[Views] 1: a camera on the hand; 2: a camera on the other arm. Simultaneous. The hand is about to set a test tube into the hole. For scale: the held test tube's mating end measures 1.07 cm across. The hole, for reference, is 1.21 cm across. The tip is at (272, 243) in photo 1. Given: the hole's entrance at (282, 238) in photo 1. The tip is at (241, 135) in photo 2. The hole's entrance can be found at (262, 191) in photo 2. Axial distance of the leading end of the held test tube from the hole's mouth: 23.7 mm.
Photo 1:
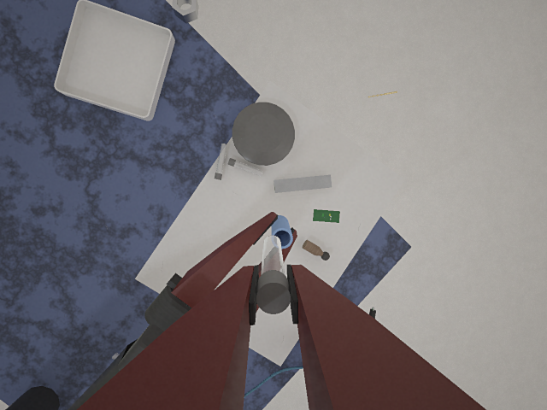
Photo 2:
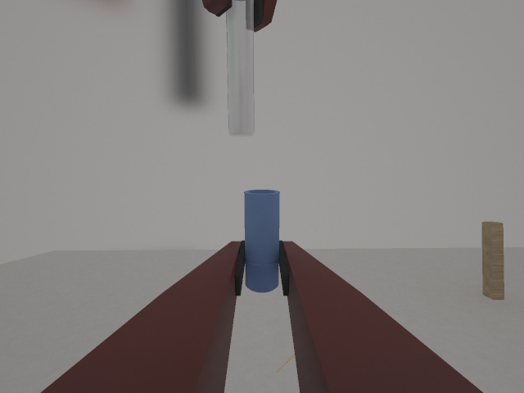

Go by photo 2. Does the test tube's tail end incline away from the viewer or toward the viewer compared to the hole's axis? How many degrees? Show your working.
If it were straight, the test tube would be seen about 95° from end-on
It's seen about 95° from end-on
Its tail end leans 95 - 95 = 0°
Final answer: 0 degrees
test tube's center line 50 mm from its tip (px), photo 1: (273, 280)
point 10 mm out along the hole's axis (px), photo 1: (282, 242)
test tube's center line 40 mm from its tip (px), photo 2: (240, 29)
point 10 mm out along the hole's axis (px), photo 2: (262, 168)
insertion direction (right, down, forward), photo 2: [0.00, 0.99, 0.16]
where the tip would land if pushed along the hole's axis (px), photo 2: (242, 192)
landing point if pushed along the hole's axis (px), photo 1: (271, 232)
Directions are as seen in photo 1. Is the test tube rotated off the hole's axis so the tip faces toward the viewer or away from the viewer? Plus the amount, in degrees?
0 degrees
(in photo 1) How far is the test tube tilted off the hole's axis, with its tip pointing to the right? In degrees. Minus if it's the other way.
0
